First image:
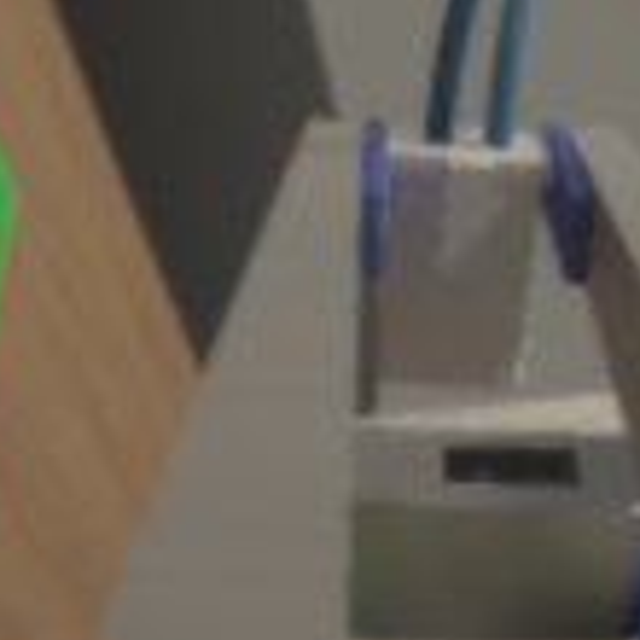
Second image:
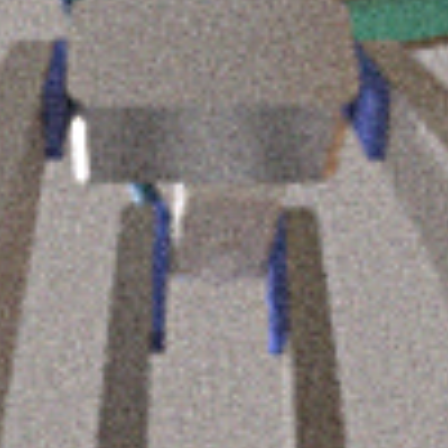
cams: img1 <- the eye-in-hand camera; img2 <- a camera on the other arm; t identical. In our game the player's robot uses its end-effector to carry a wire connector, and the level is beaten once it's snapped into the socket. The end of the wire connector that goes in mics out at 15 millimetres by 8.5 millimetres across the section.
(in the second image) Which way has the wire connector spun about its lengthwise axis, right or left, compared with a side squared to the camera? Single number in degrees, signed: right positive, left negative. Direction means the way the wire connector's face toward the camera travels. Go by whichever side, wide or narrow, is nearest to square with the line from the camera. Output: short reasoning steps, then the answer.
Across its tip, its midline runs from (181, 170) to (283, 174)
Square to the camera, that would run from (182, 163) to (283, 182)
So it's rolled about 10° right
Final answer: 10
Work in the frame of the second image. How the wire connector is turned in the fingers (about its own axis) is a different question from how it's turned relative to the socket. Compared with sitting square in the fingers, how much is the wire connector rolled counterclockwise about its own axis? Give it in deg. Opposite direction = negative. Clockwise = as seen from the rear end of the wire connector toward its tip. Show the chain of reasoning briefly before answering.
Across its tip, its midline runs from (181, 170) to (283, 174)
Square in the fingers, that would run from (181, 170) to (283, 174)
So it's rolled about 0°
Final answer: 0
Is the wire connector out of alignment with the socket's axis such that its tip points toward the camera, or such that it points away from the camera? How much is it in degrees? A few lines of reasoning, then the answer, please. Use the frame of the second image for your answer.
Tip at (232, 172)
20 mm back along its center line: (219, 240)
If it were straight, that would be at (223, 239)
The difference has a component of 1.8 px toward the camera
At about 5.39 px/mm, that's 1.8 / 5.39 = 0.3 mm
Its rear end leans asin(0.3 / 20) = 1° that way, so its tip points away from the camera
Final answer: 1° away
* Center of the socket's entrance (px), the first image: (510, 464)
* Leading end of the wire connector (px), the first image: (448, 369)
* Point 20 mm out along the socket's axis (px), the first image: (522, 298)
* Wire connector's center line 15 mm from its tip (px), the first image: (459, 239)
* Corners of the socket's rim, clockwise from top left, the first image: (440, 443), (575, 447), (582, 486), (441, 482)
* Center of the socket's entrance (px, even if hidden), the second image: (185, 126)
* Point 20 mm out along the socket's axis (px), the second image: (180, 201)
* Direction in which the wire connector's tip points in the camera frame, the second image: [0.03, -0.61, -0.79]
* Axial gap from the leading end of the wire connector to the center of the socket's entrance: 11.5 mm
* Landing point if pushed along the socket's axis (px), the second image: (238, 127)
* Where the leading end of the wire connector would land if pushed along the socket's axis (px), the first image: (443, 463)
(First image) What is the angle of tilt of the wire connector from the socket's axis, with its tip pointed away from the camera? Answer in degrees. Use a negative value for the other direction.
1
